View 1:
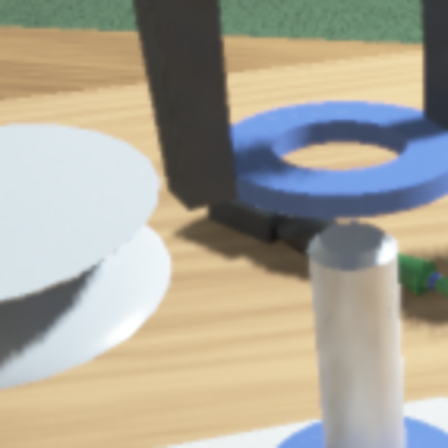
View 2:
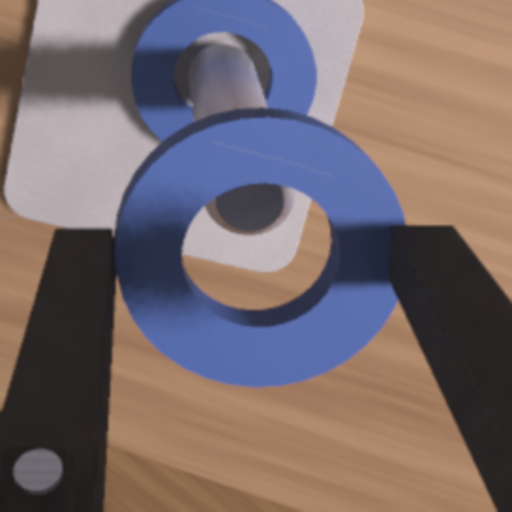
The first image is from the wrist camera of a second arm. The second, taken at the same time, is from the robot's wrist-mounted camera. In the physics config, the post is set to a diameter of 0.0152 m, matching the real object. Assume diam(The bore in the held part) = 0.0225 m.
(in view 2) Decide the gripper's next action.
Swing the held part's rear end 5° left and 2° away from the camera, pivoting on its leading end. Then guide it straight on.

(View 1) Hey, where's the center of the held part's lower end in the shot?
(340, 168)

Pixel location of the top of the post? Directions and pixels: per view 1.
(351, 237)

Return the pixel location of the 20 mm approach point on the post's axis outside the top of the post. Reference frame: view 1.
(345, 133)

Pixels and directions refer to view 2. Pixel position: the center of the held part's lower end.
(254, 240)

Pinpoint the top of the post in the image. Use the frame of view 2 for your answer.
(249, 201)

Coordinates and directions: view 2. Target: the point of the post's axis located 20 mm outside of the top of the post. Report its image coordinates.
(265, 275)

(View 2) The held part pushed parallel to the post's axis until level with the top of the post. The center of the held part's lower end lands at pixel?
(244, 195)

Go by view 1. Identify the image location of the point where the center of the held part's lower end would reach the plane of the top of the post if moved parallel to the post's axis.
(344, 236)

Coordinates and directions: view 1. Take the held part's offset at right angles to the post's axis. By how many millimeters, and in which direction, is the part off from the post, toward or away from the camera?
1 mm away from the camera

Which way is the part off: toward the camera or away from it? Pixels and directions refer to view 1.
Away from the camera, 1 mm.
